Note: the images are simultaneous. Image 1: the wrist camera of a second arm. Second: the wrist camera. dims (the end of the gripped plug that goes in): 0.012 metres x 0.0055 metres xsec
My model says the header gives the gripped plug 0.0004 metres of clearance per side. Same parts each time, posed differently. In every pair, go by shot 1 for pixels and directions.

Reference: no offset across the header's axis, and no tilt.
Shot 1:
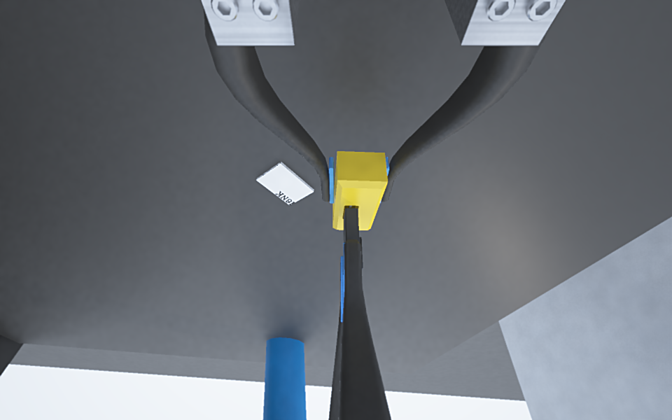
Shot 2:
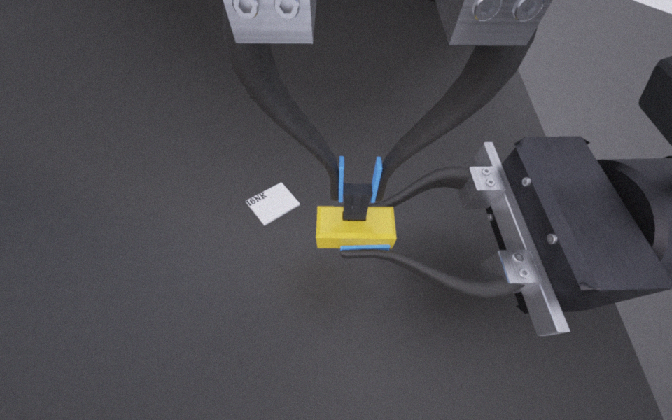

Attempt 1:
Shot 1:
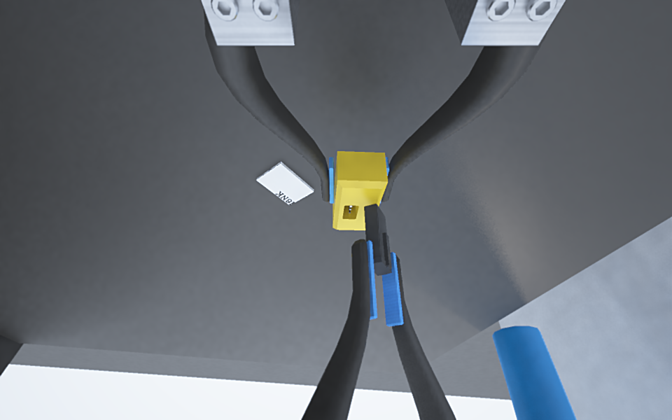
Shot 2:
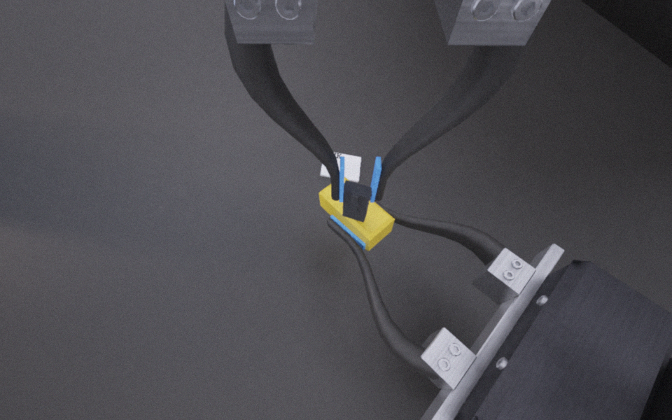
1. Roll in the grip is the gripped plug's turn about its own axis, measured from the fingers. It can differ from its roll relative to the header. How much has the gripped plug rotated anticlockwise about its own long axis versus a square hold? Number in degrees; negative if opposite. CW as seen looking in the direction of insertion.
-19

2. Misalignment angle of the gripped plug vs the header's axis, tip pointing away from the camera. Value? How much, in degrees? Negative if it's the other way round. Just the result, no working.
3

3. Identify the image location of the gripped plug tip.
(374, 211)

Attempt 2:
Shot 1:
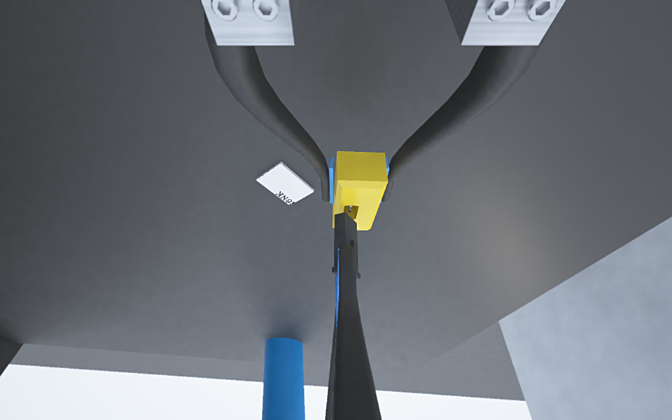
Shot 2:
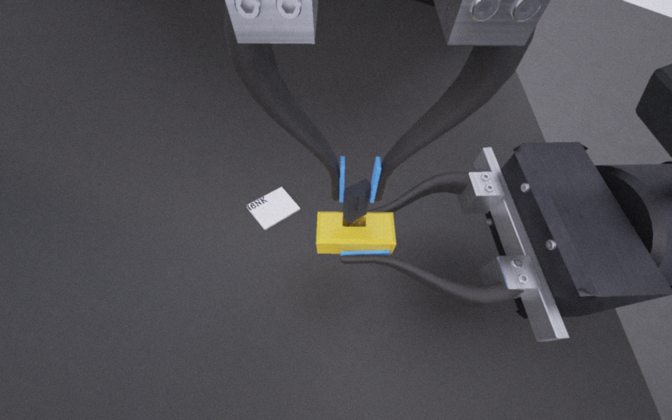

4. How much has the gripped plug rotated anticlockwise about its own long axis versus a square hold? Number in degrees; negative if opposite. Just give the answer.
31

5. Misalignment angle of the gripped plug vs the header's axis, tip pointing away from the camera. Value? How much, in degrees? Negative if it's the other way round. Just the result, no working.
-1

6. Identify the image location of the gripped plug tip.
(345, 218)

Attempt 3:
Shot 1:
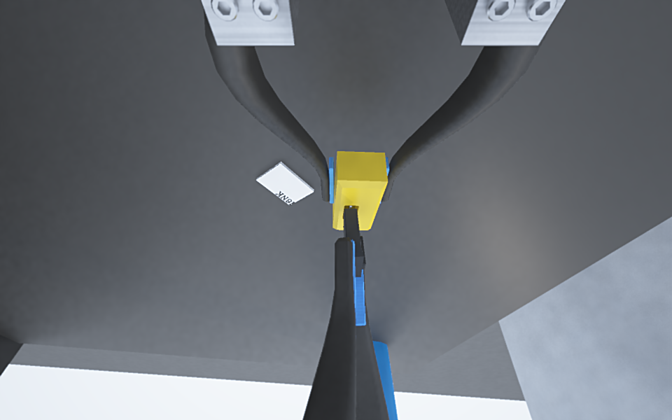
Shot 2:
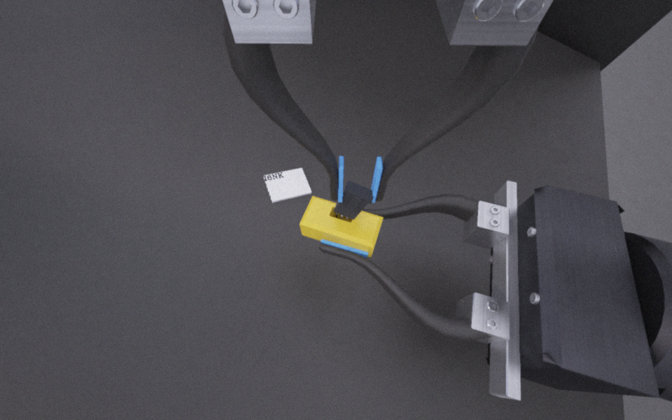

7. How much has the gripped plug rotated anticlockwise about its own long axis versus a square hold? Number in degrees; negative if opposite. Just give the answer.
-18

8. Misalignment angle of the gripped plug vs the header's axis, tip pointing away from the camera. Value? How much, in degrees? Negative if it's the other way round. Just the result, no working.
16

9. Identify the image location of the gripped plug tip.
(349, 217)

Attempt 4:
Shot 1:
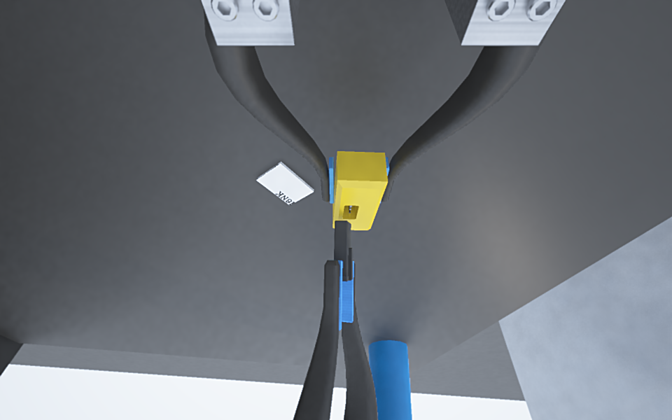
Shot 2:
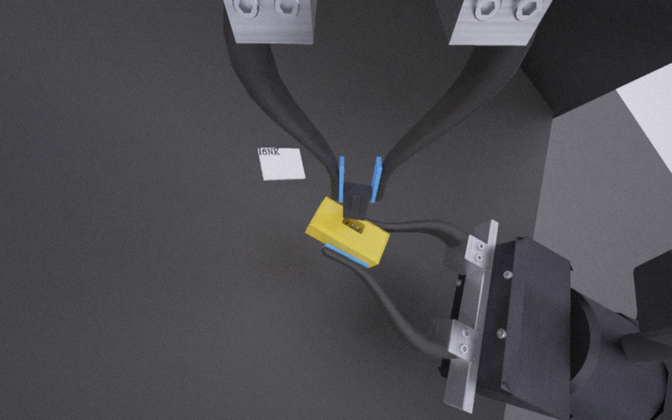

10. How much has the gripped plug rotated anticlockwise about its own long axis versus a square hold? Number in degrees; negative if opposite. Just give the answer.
-10

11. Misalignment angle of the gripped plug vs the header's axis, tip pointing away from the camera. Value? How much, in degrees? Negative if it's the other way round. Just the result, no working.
-19

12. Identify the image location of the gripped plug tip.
(343, 222)

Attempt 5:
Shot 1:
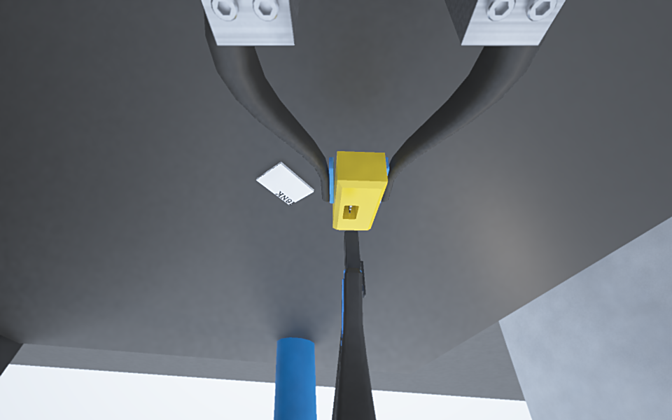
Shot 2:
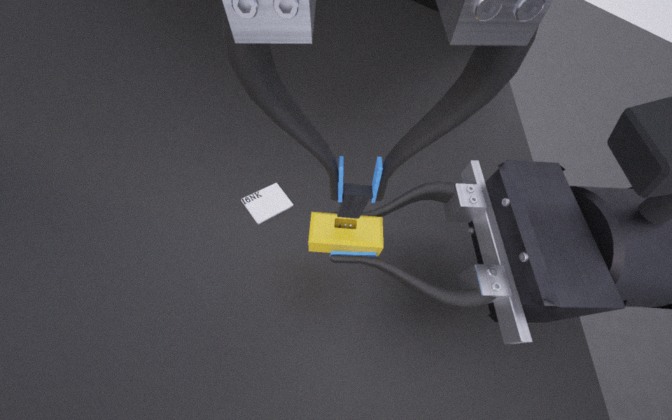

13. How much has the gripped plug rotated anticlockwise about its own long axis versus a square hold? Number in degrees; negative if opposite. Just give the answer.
0

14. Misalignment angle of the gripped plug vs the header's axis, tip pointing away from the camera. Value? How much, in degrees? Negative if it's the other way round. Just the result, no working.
5

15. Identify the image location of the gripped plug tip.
(350, 237)
